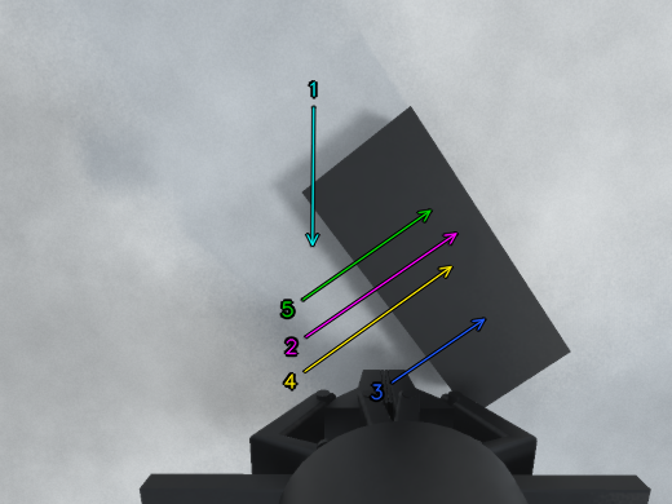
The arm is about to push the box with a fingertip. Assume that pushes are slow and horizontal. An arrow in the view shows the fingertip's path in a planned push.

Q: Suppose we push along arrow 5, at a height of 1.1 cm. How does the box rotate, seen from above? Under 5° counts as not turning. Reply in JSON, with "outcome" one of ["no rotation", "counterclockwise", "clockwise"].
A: {"outcome": "clockwise"}

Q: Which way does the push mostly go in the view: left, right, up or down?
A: right

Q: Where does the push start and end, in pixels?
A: From (302, 299) to (429, 210)
